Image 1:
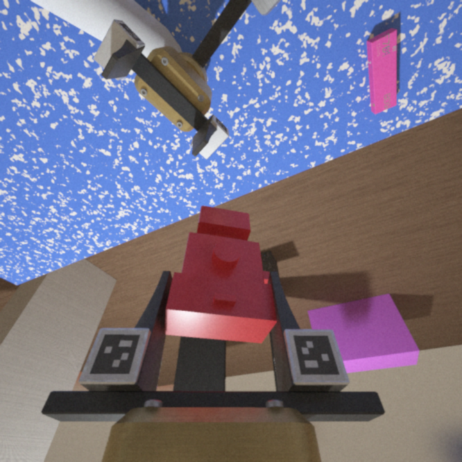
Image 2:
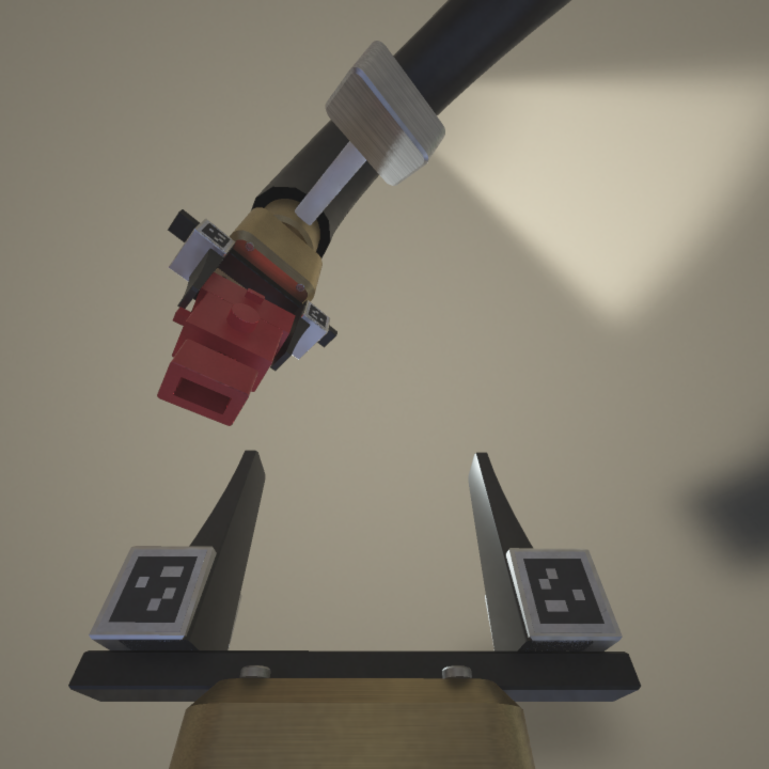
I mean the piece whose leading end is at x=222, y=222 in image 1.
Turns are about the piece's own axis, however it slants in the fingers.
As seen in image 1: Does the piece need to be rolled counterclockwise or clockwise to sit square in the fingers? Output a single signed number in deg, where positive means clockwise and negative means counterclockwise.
-11
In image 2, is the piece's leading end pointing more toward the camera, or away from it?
Toward
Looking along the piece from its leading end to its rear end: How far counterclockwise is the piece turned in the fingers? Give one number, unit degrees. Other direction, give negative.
+11
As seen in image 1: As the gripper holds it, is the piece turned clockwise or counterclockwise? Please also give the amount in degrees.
11° clockwise
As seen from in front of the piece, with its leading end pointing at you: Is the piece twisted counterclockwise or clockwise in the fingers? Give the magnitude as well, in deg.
11° counterclockwise
